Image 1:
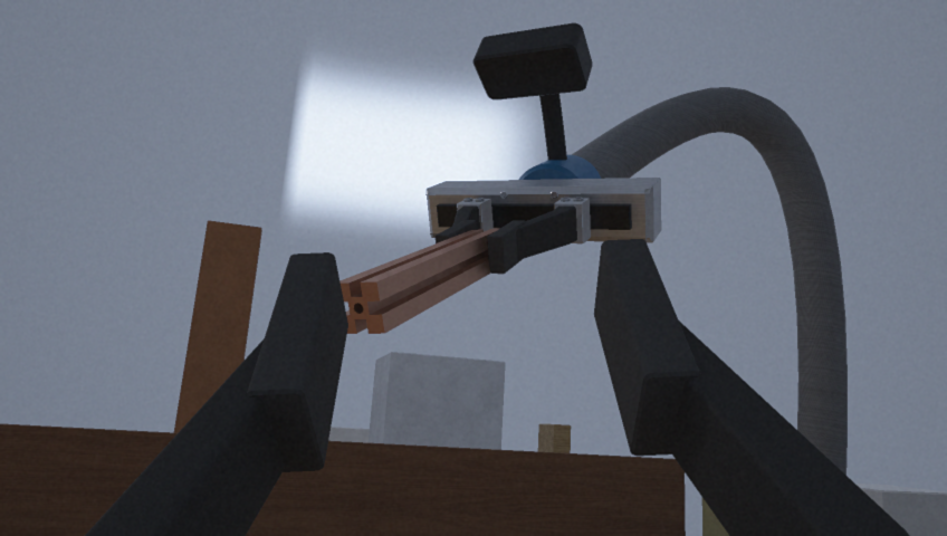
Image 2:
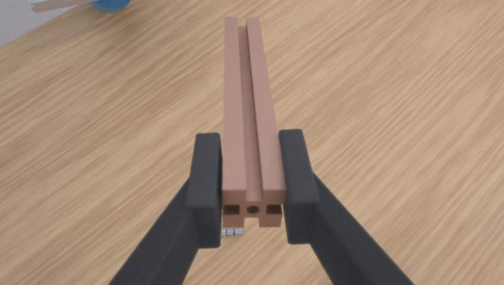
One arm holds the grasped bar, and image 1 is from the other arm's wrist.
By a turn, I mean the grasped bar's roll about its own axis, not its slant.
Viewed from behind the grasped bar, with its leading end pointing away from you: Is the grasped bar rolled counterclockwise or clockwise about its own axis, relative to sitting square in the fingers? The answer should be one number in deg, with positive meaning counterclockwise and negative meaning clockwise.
-5
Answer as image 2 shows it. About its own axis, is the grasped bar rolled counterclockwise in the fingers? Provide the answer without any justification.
No
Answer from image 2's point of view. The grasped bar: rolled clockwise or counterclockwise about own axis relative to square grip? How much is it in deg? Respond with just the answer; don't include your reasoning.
Clockwise, 5°
